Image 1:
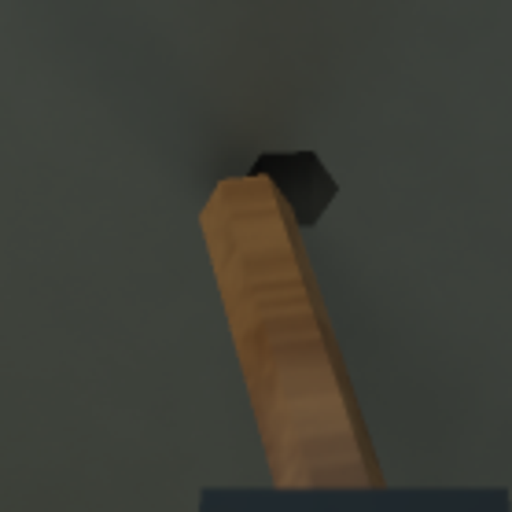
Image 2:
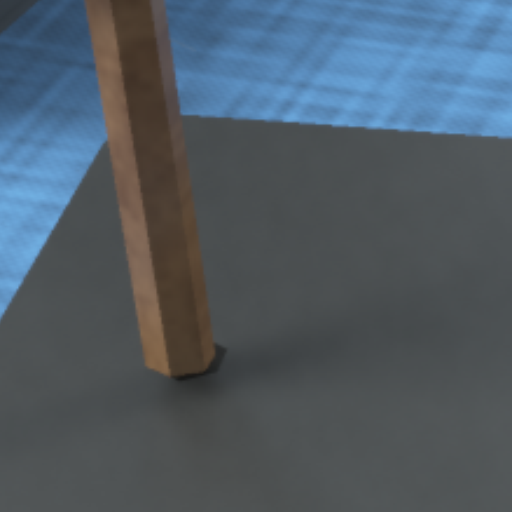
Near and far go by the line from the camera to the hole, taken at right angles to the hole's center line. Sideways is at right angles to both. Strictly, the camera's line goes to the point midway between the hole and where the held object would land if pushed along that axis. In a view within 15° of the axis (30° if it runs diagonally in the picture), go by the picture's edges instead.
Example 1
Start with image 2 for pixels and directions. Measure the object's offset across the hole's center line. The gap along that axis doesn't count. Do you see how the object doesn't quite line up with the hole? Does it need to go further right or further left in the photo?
It needs to go further right.

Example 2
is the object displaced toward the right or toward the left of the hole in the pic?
toward the left

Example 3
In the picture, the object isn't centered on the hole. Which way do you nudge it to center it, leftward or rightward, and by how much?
Rightward, 1.1 mm

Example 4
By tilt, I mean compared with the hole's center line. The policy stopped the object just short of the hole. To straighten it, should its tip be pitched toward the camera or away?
Its tip should be pitched away from the camera.

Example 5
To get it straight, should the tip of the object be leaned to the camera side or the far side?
Lean it 9° to the far side.

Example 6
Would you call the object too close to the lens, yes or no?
Yes

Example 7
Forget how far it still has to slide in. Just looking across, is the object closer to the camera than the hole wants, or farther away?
closer

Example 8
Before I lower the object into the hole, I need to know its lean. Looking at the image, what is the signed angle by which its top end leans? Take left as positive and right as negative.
-4°

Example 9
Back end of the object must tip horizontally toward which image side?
Left
